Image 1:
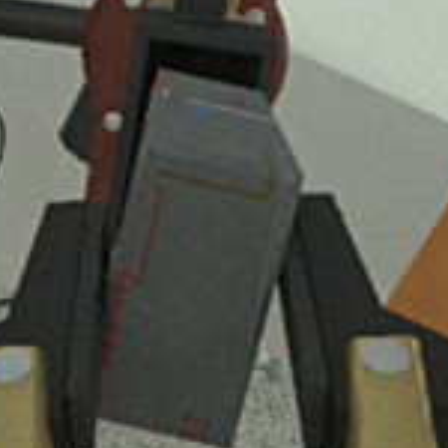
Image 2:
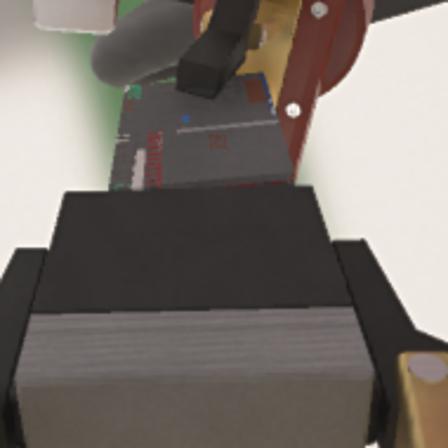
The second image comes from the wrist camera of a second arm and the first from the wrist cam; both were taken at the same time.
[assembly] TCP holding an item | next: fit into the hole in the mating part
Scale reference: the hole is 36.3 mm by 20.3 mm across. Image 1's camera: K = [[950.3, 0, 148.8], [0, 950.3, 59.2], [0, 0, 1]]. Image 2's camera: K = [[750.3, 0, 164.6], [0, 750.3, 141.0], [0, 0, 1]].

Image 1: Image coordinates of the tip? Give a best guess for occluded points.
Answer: (187, 175)

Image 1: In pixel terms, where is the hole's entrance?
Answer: (188, 146)

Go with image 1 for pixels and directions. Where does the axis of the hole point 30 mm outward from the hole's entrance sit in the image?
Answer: (187, 193)

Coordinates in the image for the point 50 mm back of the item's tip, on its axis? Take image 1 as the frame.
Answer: (190, 288)

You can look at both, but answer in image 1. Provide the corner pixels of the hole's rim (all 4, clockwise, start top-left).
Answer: (147, 36), (263, 55), (228, 253), (116, 234)

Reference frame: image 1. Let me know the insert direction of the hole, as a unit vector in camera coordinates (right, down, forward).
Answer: [0.05, -0.14, 0.99]

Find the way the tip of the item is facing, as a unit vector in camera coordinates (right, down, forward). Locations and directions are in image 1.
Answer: [0.03, -0.14, 0.99]

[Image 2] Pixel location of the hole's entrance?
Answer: (189, 251)

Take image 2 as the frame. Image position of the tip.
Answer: (205, 225)

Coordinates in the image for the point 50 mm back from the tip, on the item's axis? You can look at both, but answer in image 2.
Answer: (197, 117)

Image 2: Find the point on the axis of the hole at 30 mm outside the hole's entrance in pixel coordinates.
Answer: (186, 169)

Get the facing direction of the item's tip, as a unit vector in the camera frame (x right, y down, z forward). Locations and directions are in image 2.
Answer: [-0.01, 0.43, -0.90]

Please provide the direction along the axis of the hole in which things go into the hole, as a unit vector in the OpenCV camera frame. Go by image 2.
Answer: [-0.01, 0.44, -0.90]

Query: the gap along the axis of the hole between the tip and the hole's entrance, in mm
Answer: 9 mm

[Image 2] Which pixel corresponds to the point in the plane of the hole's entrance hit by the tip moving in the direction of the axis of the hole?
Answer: (207, 252)

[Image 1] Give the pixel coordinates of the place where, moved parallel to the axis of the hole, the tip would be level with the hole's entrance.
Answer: (187, 163)

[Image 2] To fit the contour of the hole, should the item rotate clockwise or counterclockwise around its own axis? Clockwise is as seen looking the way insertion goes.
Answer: counterclockwise

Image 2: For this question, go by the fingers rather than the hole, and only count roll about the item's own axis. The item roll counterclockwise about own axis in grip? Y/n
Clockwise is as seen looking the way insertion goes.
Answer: no

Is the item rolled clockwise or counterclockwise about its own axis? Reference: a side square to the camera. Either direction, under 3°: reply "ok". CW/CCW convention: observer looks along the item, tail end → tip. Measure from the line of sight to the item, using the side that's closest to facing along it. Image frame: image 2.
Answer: ok

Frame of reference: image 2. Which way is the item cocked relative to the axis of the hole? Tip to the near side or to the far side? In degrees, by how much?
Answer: near side, 1°
